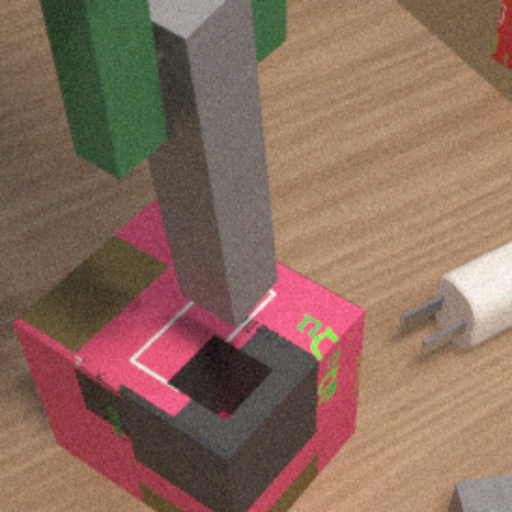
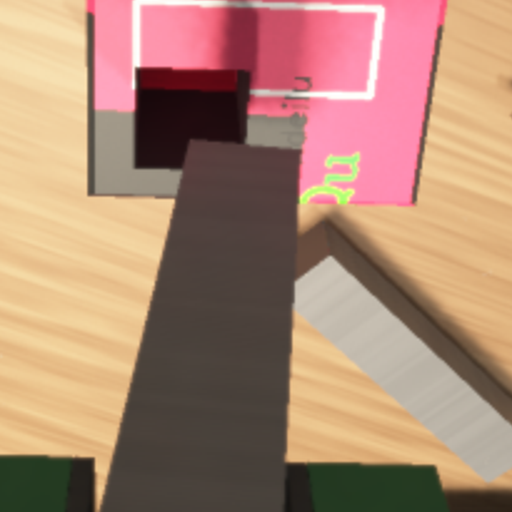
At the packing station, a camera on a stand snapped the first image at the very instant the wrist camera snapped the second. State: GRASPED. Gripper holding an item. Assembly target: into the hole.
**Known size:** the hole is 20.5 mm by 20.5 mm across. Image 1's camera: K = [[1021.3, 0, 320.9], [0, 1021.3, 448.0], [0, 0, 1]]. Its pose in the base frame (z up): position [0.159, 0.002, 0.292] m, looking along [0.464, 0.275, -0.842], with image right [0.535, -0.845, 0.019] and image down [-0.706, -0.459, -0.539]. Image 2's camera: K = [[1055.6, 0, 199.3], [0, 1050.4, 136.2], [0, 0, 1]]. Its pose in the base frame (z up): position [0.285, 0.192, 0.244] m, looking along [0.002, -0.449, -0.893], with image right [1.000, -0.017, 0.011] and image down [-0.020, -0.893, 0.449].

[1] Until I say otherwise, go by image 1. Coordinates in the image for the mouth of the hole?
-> (220, 376)
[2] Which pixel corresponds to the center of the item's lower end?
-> (229, 287)
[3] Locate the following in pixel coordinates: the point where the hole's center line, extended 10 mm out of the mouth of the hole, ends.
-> (217, 353)
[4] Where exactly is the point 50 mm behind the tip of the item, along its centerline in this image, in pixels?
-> (205, 146)
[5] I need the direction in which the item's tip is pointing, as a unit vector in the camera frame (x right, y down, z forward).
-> [0.02, 0.44, 0.90]
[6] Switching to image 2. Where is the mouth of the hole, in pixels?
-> (190, 120)
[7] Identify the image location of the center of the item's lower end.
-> (242, 191)
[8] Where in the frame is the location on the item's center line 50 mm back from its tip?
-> (210, 415)
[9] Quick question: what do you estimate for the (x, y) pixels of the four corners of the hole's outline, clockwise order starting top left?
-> (134, 66), (251, 70), (244, 171), (133, 168)
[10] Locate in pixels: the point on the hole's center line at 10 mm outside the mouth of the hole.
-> (191, 145)
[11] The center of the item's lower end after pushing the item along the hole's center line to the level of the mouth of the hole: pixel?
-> (235, 116)
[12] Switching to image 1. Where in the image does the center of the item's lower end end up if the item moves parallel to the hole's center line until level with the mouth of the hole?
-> (235, 355)
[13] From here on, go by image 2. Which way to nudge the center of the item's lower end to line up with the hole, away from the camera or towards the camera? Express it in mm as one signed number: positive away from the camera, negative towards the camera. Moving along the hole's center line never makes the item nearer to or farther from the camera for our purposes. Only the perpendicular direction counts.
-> 0
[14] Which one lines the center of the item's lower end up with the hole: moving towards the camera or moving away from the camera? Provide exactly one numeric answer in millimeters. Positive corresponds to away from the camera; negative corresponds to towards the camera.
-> 0
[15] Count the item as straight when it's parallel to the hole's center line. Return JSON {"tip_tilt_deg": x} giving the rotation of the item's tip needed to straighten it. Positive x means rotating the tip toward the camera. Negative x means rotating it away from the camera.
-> {"tip_tilt_deg": -2}
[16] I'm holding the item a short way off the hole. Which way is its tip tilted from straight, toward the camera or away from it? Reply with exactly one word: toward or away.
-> toward
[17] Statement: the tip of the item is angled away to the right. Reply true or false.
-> true
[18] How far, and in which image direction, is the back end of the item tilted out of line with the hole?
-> 7° to the left
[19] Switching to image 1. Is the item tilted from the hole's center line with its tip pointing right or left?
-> Right
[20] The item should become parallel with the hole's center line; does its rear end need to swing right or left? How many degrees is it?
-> Right, 3°
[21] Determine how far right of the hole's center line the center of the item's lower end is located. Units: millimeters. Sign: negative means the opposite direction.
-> 5
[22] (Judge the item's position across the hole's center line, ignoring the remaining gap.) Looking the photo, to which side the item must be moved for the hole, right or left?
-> Left
